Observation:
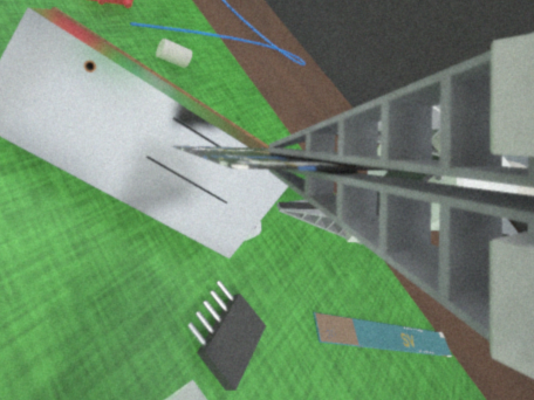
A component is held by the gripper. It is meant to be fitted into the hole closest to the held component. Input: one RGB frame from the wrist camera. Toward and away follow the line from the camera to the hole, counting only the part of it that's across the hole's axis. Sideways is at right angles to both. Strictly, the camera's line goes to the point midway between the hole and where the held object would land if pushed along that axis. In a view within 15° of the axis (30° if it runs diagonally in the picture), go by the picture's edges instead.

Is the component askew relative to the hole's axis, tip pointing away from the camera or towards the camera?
away
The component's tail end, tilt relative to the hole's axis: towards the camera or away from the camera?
towards
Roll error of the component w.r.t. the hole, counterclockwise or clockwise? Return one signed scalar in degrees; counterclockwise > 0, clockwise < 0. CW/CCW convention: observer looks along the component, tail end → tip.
+29
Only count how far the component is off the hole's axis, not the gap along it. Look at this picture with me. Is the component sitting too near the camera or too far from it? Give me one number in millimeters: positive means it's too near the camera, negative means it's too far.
+2 mm
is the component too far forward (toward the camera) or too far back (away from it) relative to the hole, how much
too far forward, 2 mm
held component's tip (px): [225, 147]
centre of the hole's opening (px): [214, 144]
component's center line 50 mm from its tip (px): [270, 156]
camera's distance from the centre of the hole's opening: 18.0 cm
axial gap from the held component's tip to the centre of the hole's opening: 14 mm
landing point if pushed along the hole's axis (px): [221, 138]
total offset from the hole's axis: 5 mm
